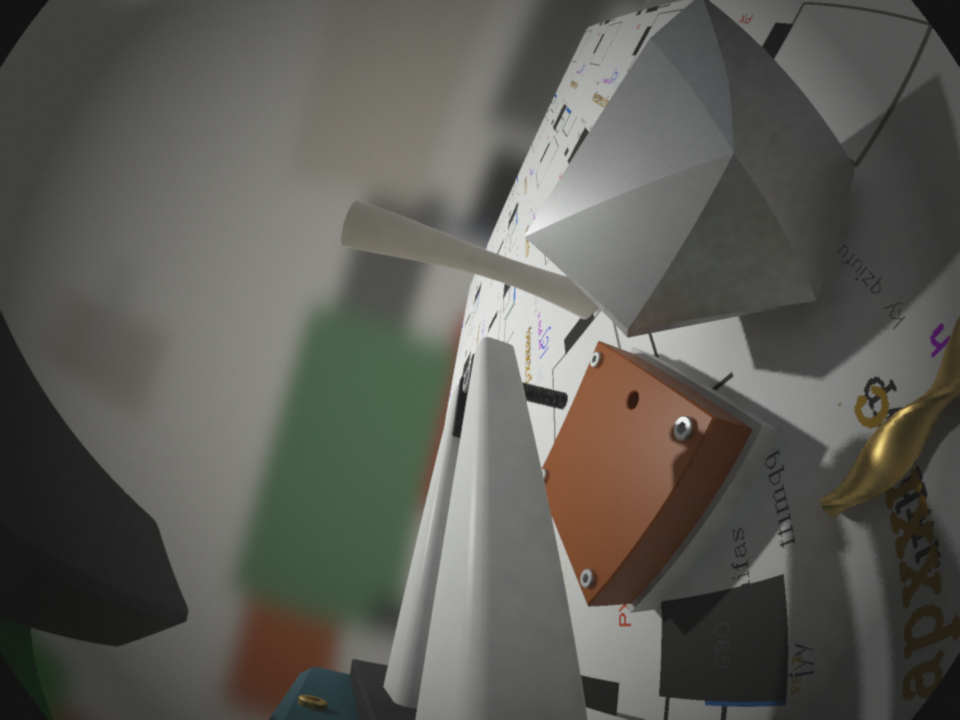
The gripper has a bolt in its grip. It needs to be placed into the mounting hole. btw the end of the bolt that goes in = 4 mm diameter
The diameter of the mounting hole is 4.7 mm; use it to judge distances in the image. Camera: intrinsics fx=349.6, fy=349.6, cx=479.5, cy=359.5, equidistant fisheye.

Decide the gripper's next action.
Tilt the bolt's tail end 2° towards the camera, pivoting on its tip. Move the bolt 5 mm up in the image and 5 mm away from the camera. Then slide it straight in.
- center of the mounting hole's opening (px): (632, 400)
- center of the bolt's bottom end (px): (564, 401)
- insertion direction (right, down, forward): [0.94, 0.28, 0.19]
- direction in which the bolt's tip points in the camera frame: [0.96, 0.24, 0.15]
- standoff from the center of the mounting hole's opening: 21 mm
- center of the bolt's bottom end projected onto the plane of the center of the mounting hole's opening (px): (638, 421)
